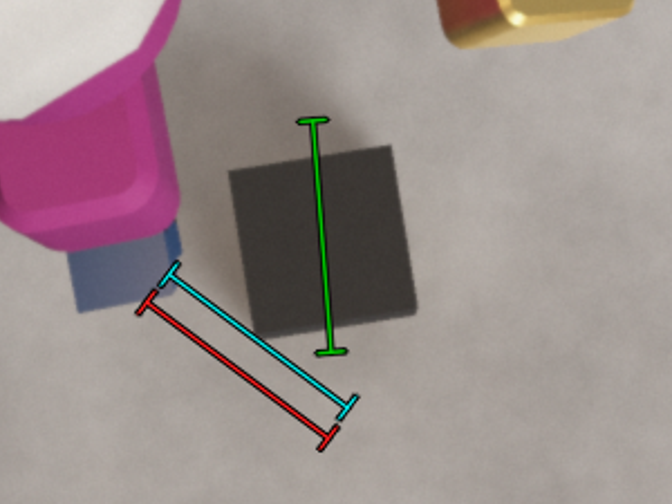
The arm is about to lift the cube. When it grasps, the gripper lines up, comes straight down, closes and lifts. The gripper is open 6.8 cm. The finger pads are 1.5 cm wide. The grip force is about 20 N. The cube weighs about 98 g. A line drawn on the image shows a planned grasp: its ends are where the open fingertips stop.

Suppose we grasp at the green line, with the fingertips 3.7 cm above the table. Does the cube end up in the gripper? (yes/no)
yes
